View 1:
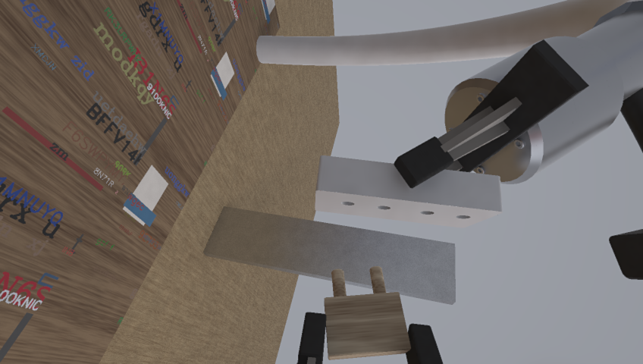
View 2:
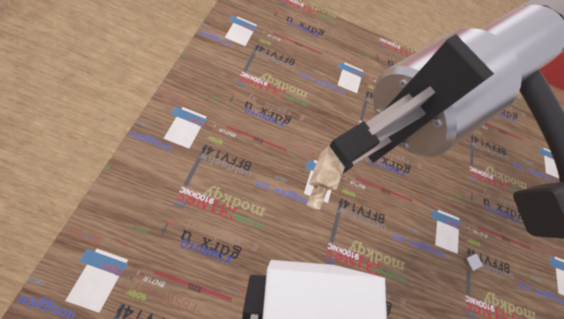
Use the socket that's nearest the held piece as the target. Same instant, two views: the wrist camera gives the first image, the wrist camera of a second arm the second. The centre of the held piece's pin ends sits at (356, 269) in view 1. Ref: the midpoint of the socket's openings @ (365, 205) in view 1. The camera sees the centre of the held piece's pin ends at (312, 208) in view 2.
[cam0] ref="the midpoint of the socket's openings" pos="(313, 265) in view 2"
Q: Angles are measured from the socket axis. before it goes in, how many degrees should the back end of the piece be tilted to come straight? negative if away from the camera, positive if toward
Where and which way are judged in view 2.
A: -8°

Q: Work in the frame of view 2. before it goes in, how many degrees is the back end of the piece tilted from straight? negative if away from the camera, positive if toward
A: +8°
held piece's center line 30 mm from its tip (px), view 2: (332, 157)
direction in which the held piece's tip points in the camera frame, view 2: [-0.38, 0.92, -0.14]
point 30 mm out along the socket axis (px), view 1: (361, 272)

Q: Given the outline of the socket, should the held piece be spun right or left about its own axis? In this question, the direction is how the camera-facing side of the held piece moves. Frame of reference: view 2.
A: left

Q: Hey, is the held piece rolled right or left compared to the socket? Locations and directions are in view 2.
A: right
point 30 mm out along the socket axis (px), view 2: (315, 205)
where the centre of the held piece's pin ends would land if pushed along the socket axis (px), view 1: (361, 205)

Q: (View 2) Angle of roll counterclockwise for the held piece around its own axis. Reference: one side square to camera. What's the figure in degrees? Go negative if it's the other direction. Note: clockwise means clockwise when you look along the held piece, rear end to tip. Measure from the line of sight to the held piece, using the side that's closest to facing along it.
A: 8

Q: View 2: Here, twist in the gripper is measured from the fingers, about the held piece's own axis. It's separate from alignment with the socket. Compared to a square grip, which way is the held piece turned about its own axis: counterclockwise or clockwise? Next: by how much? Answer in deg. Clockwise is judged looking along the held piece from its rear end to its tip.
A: counterclockwise, 2 deg
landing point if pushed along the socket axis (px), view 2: (310, 264)

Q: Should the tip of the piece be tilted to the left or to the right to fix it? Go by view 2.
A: The tip should be tilted to the right.

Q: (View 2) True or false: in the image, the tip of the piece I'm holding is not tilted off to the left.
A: False

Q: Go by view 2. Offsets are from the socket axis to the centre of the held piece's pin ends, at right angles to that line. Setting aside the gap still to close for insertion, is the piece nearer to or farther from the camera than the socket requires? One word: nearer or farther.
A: farther

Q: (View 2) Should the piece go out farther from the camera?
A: No

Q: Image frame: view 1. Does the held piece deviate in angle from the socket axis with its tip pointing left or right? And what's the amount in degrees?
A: left, 12 deg

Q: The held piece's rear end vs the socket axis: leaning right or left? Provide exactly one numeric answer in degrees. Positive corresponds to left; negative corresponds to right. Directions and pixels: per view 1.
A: -12
